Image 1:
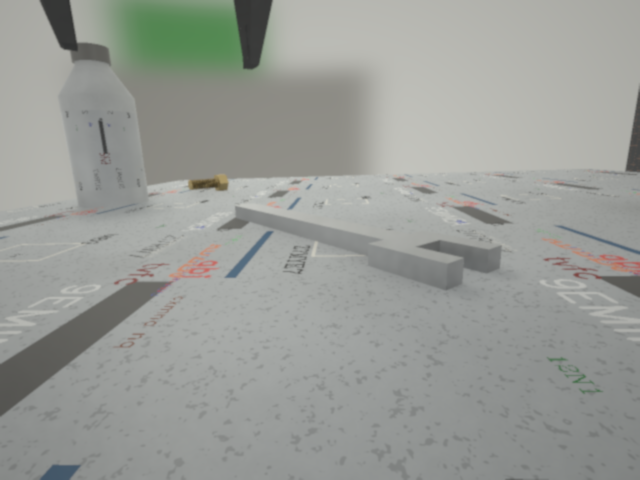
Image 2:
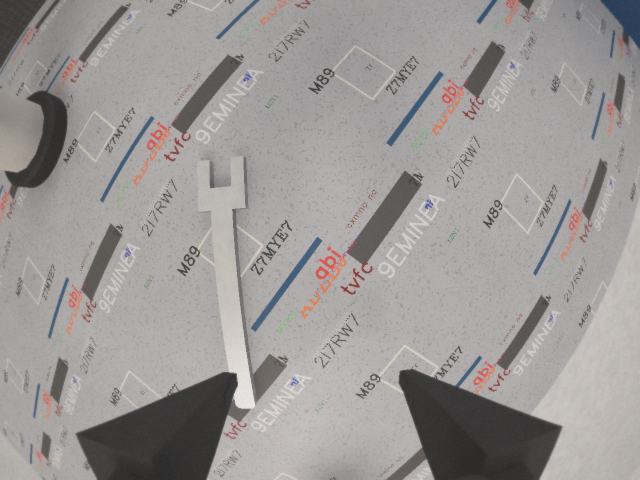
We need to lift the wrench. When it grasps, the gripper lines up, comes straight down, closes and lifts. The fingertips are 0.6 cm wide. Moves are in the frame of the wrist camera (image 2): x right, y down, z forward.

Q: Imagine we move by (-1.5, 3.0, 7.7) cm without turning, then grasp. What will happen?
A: A finger hits the wrench on the way in.

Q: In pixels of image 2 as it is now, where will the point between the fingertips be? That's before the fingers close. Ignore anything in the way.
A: (295, 368)

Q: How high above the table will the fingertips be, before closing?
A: 0.4 cm

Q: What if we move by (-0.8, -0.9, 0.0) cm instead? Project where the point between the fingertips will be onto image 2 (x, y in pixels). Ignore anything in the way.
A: (298, 360)

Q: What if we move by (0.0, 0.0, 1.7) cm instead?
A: (318, 364)

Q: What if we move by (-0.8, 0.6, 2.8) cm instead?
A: (301, 365)

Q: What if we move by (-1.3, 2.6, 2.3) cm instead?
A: (292, 405)

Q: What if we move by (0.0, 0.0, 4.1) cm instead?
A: (318, 346)

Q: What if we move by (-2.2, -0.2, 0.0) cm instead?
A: (263, 375)

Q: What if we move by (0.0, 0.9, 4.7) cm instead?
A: (318, 356)
